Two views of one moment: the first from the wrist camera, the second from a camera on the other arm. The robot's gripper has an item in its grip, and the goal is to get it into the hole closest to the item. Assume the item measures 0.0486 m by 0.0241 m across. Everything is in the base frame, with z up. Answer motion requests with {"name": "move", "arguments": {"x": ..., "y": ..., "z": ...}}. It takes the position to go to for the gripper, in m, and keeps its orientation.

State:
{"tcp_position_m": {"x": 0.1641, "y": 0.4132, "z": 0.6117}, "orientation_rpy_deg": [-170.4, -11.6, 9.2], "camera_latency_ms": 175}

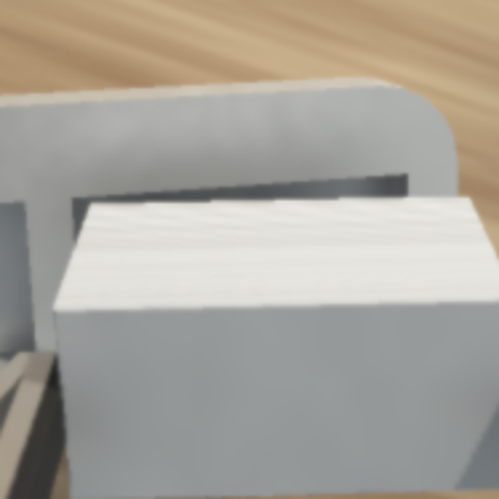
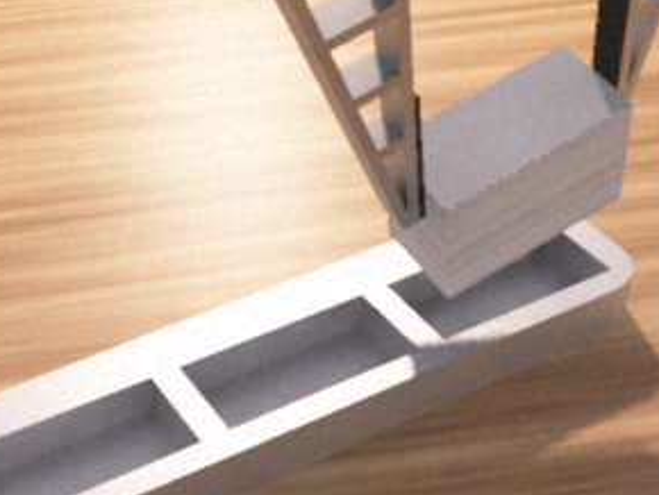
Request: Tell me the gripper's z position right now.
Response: 0.6117 m
